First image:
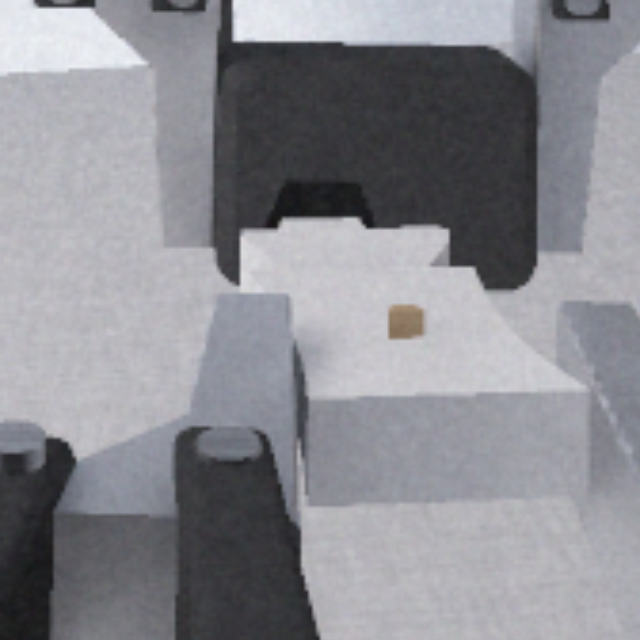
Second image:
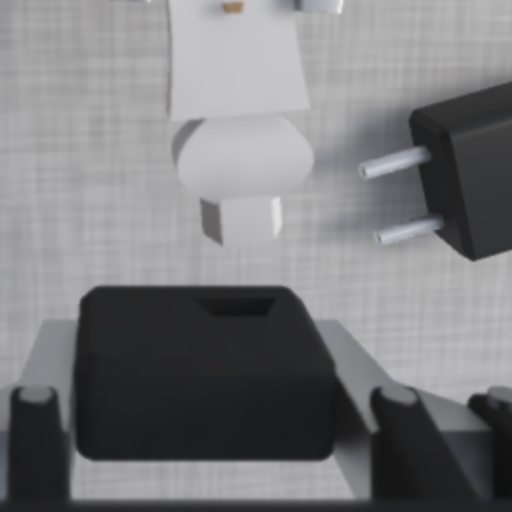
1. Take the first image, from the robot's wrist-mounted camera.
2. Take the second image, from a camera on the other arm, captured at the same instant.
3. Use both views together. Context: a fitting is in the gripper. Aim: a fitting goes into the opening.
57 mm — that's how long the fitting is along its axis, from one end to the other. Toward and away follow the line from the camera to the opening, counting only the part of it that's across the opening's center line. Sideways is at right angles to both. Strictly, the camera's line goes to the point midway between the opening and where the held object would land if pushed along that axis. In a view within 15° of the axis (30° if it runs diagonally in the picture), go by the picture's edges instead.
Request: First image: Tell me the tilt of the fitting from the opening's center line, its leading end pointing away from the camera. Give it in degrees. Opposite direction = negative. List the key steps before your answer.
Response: If it were straight, the fitting would be seen about 17° from end-on
It's seen about 19° from end-on
Its back end leans 19 - 17 = 2° farther from the camera, so its leading end points closer to the camera
Answer: -2

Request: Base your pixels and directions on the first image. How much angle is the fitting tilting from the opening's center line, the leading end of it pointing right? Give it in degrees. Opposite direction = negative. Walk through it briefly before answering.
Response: Leading end at [319, 244]
50 mm back along its center line: [429, 415]
If it were straight, that would be at [378, 416]
The difference has a component of 48.9 px right
At about 11.8 px/mm, that's 48.9 / 11.8 = 4.1 mm
Its back end leans asin(4.1 / 50) = 5° that way, so its leading end points left
Answer: -5
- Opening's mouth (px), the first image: [321, 209]
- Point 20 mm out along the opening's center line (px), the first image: [340, 258]
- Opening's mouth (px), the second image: [236, 306]
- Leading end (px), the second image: [245, 238]
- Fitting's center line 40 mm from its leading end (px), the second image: [228, 12]
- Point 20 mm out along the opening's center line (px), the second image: [238, 195]
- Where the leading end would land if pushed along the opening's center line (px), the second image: [244, 303]
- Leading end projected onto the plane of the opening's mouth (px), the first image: [309, 217]

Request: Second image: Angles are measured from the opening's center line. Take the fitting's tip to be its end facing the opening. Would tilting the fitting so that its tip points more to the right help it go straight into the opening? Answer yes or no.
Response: no

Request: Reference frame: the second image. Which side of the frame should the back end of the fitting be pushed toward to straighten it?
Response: Right
